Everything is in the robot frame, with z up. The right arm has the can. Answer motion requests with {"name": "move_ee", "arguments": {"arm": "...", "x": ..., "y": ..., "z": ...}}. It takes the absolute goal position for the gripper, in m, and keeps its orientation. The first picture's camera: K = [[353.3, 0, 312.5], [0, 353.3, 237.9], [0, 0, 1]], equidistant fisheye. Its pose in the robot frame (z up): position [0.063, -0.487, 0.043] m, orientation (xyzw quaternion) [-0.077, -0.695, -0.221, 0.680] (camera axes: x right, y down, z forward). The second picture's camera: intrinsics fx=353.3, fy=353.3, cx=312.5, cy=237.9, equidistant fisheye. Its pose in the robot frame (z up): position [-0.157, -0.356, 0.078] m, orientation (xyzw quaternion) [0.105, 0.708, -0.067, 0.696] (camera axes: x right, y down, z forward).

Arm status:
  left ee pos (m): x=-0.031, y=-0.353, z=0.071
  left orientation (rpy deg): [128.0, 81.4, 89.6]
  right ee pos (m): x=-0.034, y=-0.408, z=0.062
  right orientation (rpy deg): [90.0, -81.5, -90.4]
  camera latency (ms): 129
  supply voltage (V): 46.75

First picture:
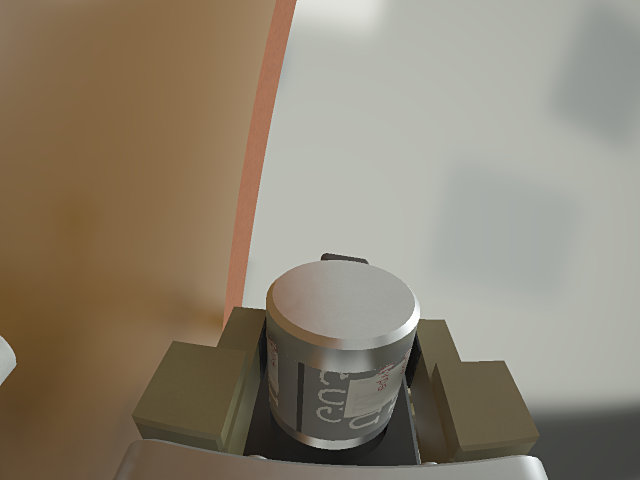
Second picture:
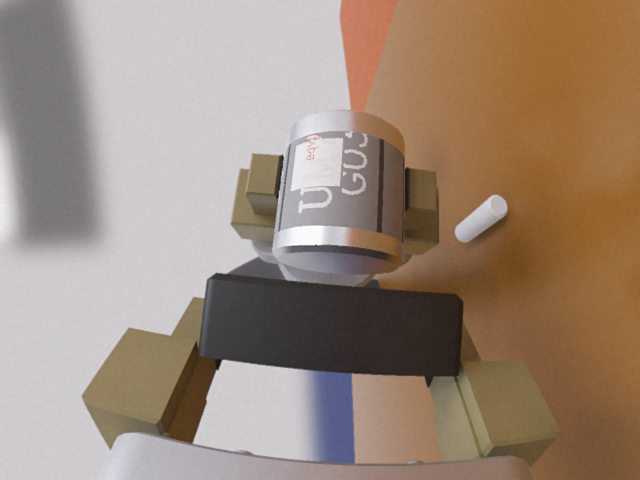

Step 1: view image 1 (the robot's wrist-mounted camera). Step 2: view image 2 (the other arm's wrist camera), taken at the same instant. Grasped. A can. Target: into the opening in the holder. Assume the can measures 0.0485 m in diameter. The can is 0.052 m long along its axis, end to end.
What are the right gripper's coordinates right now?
x=-0.034, y=-0.408, z=0.062
